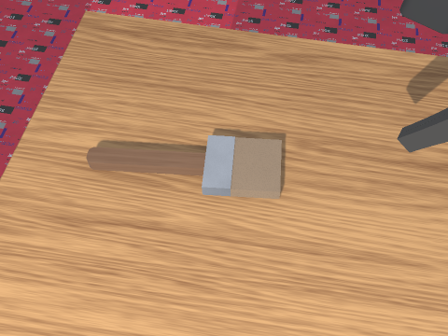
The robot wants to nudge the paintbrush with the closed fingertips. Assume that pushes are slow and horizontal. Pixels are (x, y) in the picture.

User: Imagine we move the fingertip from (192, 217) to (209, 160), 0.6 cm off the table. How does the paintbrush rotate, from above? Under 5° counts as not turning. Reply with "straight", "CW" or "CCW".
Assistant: straight
